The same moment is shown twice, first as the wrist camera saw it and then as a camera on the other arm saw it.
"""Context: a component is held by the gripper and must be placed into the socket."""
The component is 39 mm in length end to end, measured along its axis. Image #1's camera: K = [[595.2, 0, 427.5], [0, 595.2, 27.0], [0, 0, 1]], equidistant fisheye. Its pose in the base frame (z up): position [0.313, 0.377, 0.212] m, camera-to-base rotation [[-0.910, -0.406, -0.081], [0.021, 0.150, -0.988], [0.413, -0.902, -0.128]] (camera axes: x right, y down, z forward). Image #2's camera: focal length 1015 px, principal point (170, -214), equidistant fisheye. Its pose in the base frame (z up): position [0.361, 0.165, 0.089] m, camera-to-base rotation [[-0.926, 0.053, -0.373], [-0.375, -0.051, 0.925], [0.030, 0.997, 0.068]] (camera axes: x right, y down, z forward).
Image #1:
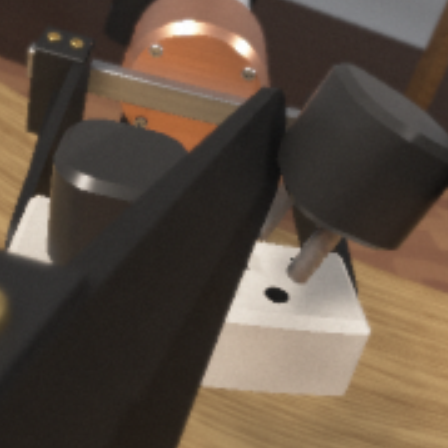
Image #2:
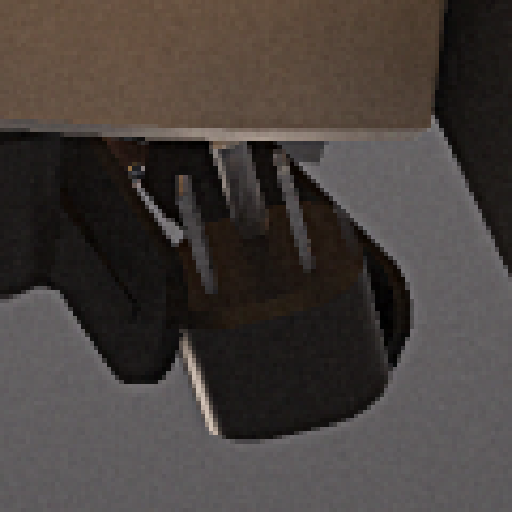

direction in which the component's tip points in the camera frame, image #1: [-0.59, 0.80, 0.02]
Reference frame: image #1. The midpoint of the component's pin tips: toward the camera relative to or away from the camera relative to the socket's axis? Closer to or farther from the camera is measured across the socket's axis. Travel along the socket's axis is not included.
toward
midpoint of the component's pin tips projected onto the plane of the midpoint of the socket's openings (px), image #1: (278, 296)
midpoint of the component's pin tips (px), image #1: (289, 258)
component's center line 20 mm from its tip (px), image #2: (264, 279)
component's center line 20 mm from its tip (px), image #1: (345, 184)
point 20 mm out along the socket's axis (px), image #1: (295, 201)
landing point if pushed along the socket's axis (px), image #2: (234, 82)
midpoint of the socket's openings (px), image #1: (273, 277)
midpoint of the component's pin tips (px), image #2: (229, 155)
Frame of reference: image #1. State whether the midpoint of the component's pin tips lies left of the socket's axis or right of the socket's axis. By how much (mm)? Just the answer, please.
2 mm right
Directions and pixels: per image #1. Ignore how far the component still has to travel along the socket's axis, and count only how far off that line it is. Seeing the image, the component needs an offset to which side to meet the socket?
The left
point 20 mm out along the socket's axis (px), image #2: (225, 244)
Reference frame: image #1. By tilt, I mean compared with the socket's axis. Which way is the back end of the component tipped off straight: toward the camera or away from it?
The back end is tipped away from the camera.
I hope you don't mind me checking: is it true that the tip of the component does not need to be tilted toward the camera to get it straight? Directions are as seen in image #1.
Yes
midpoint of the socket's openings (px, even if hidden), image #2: (237, 99)
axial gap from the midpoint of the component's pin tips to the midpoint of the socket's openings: 10 mm
